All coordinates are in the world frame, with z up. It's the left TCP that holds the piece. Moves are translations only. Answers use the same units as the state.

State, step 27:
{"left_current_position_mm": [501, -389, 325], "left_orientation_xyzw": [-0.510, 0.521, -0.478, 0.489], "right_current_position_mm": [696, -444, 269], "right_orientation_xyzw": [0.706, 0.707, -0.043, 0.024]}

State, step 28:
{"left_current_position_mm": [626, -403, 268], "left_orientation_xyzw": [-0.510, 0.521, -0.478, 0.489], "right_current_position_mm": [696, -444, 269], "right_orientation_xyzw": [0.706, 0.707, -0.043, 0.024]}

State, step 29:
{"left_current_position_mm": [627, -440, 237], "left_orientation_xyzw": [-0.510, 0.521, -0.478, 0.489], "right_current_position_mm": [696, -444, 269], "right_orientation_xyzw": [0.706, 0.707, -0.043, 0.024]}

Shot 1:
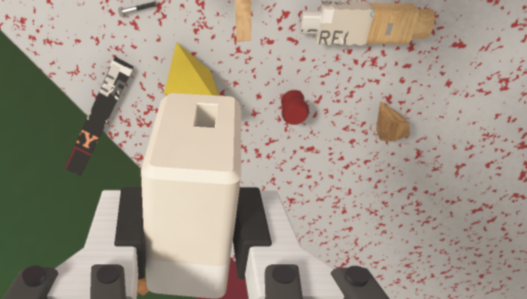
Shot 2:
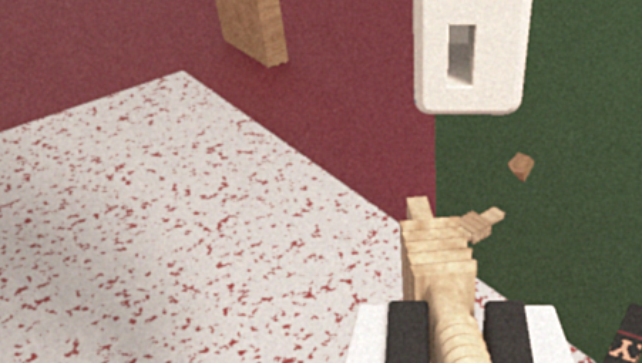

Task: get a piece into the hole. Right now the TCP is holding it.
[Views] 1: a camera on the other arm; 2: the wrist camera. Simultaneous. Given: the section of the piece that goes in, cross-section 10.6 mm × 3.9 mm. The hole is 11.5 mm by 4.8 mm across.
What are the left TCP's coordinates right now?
[627, -440, 237]
